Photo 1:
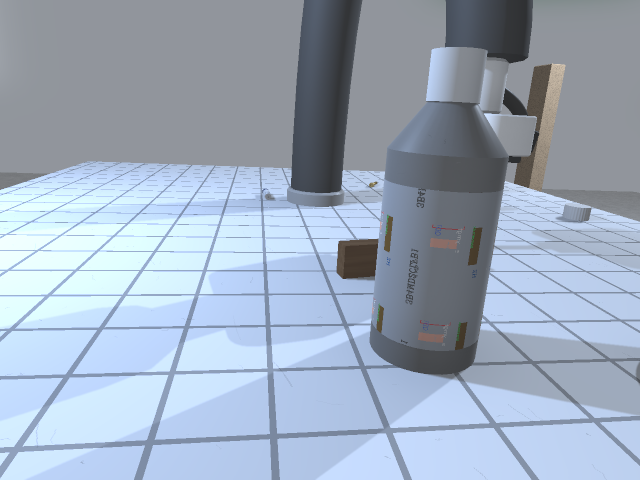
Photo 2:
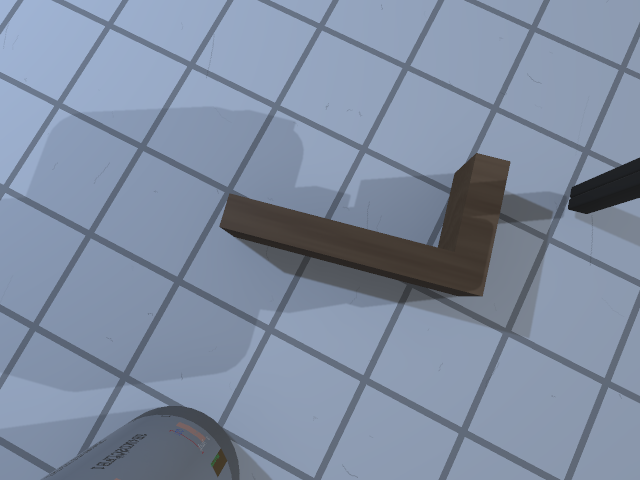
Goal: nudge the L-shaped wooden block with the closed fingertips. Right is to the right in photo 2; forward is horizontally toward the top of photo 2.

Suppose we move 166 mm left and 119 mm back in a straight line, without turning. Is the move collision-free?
No
